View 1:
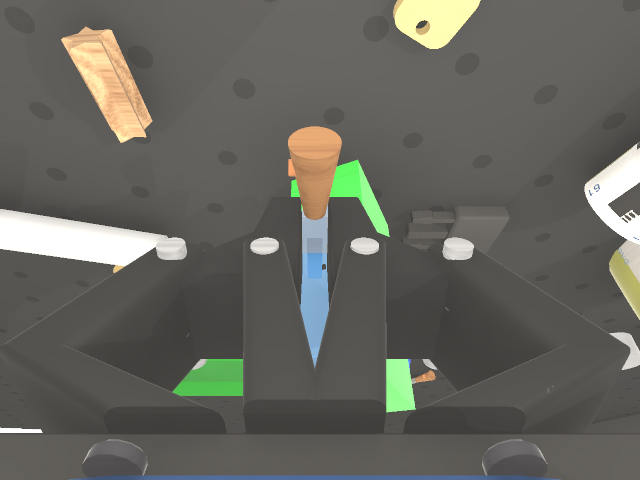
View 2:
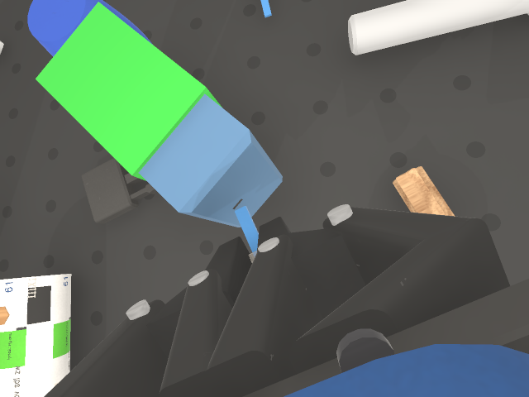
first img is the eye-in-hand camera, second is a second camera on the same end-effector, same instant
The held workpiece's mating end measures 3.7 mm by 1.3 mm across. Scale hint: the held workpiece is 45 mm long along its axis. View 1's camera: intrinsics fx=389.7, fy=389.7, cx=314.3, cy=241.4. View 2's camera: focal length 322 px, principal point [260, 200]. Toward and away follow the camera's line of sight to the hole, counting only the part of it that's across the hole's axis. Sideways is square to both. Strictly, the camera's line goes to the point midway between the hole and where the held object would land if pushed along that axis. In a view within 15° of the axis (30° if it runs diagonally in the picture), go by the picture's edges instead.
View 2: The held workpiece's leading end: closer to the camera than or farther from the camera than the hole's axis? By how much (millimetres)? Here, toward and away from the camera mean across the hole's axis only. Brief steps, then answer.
View 2: tip at [240, 208], hole at [237, 204]
View 1: tip at [314, 276], hole at [318, 268]
Let g be the gap along the axis, d the offset away from view 2's camera, and s the offset downward in view 2
s ≈ 0.4 mm
In view 2 it looks 1.5 mm out along the axis: 0.95 g + 0.32 d = 1.5
In view 1 it looks -2.3 mm across the axis (right is positive): 0.6 d + 0.8 s = -2.3
Solving: g = 3.0 mm, d = -4.4 mm
Answer: 4.4 mm closer
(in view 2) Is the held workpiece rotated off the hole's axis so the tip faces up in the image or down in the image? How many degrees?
23° up
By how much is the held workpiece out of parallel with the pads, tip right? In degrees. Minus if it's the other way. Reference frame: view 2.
0
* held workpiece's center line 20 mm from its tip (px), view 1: [314, 230]
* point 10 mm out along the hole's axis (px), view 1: [303, 249]
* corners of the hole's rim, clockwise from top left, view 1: [311, 266], [325, 263], [325, 269], [312, 272]
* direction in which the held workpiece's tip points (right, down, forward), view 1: [0.00, 0.60, 0.80]
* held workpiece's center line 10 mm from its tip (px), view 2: [254, 239]
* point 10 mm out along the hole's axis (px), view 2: [260, 225]
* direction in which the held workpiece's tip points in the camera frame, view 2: [-0.41, -0.89, 0.22]
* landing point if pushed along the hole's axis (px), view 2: [233, 202]
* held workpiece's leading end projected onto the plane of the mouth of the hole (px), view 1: [319, 281]
